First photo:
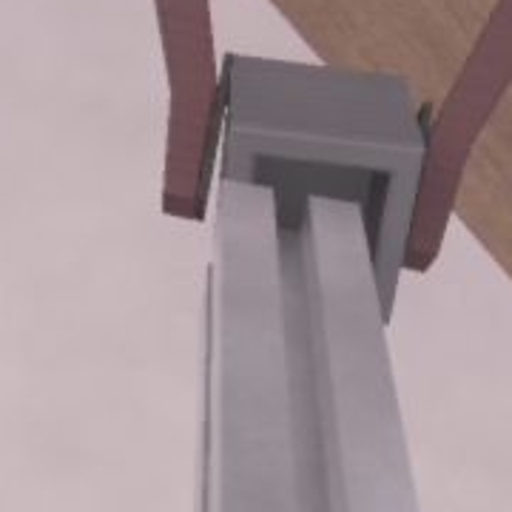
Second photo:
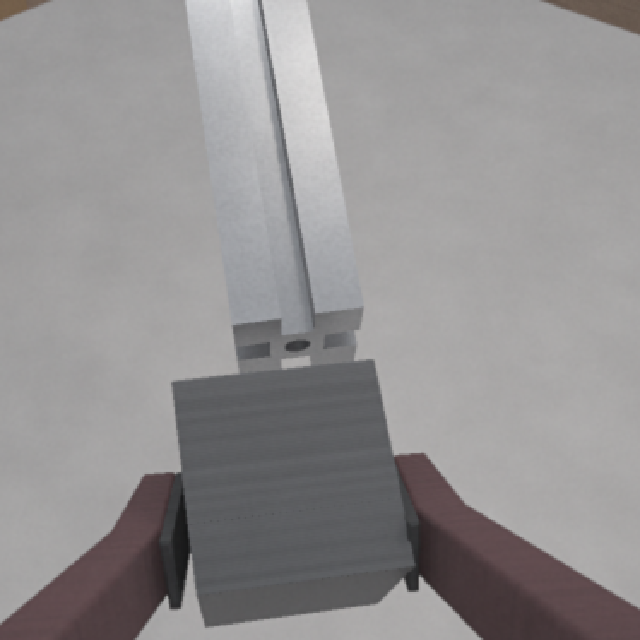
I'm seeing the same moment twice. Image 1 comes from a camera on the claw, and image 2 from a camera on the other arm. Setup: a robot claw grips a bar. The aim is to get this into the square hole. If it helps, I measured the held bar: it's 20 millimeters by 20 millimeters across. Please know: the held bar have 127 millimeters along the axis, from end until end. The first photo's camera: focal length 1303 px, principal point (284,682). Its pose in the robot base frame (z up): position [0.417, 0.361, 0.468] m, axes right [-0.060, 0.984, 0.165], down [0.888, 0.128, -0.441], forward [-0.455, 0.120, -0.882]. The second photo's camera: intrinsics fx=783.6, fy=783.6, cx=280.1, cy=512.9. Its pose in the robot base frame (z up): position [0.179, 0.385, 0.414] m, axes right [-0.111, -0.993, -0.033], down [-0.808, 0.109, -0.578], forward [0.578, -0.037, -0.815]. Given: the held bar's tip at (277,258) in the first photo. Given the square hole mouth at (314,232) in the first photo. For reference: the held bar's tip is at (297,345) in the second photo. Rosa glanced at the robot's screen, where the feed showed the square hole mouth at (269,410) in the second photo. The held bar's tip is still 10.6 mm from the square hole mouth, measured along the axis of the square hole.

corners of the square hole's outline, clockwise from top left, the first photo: (256,159), (391,175), (368,300), (241,286)
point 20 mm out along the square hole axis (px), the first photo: (320,295)
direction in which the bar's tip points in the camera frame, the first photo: [-0.03, -0.67, 0.75]
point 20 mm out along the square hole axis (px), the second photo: (252,299)
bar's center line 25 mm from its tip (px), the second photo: (275,211)
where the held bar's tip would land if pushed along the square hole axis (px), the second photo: (307,405)
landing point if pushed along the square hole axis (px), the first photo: (275,226)

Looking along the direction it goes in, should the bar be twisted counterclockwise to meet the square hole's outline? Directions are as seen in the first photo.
Yes.

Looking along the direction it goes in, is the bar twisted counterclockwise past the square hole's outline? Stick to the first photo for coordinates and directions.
No.

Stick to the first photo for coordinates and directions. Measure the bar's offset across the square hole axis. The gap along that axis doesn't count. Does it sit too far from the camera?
No.

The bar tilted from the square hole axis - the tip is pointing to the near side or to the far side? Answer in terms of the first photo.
far side

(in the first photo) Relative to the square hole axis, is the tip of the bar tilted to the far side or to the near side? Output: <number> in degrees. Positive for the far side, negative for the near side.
2

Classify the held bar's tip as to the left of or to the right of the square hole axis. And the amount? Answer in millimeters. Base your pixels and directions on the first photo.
5.8 mm left

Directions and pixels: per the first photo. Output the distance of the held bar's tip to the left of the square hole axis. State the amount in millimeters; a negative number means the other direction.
5.8
